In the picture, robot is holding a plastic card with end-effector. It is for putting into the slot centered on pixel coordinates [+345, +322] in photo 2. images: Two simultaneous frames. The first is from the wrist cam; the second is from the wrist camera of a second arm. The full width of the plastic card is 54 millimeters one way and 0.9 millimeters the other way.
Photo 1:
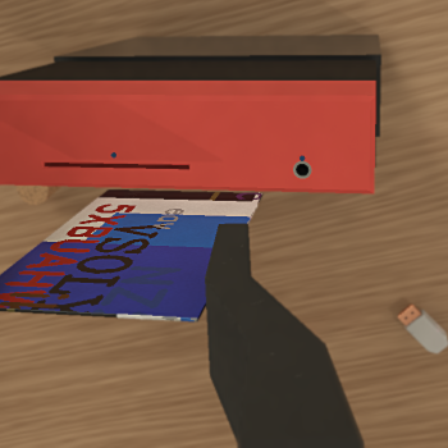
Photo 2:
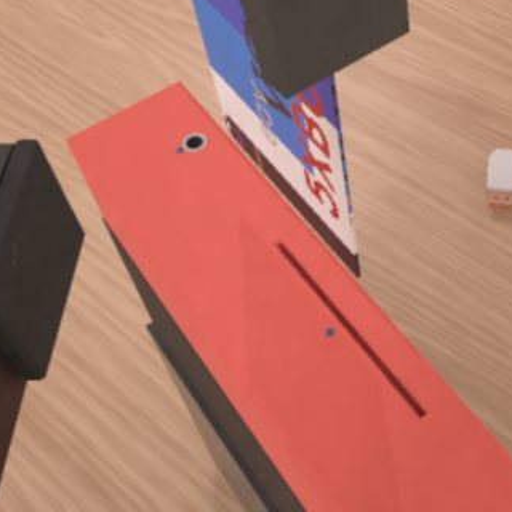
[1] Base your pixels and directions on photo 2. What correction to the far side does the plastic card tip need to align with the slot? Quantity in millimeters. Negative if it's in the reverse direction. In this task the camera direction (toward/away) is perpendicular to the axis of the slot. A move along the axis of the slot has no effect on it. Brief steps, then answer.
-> Photo 2: tip at [290, 200], slot at [345, 322]
Photo 1: tip at [184, 192], slot at [114, 166]
Let g be the gap along the axis, d the offset away from photo 2's camera, and s the offset to the right in photo 2
s ≈ -6.9 mm
In photo 2 it looks 29.4 mm out along the axis: 0.5 g + 0.87 d + 0.03 s = 29.4
In photo 1 it looks -13.3 mm out along the axis: 0.45 g - 0.45 d + 0.77 s = -13.3
Solving: g = 10.3 mm, d = 28.1 mm
Answer: -28.1
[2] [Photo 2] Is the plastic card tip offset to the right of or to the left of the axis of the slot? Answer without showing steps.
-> left
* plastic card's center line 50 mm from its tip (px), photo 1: [133, 249]
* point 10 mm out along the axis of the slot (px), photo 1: [104, 174]
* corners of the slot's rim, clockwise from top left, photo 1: [45, 162], [186, 165], [186, 169], [45, 167]
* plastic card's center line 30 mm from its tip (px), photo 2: [271, 111]
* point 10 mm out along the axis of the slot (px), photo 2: [341, 298]
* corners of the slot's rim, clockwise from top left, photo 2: [277, 245], [282, 242], [424, 410], [418, 414]
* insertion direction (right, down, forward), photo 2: [0.03, 0.67, 0.75]
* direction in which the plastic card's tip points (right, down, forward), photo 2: [0.03, 0.66, 0.75]
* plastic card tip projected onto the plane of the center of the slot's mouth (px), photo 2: [295, 226]
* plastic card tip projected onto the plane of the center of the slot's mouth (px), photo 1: [192, 183]
